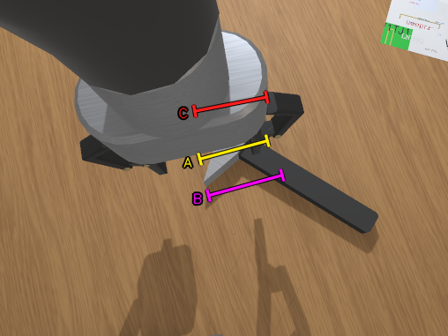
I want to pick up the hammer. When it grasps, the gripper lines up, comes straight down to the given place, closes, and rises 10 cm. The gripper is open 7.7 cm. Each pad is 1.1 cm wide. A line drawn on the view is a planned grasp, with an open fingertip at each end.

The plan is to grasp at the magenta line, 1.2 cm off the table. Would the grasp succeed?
No.
